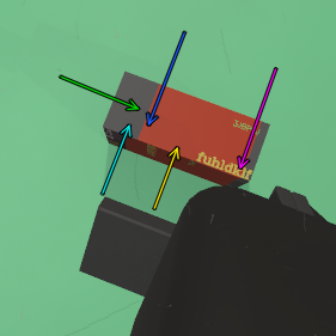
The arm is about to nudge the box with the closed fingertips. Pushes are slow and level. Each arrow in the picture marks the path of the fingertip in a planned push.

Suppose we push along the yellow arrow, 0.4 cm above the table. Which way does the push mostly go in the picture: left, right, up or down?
up

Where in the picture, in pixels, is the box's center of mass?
[182, 134]

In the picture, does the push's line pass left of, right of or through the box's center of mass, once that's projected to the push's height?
Through it

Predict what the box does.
It slides along with almost no turn.
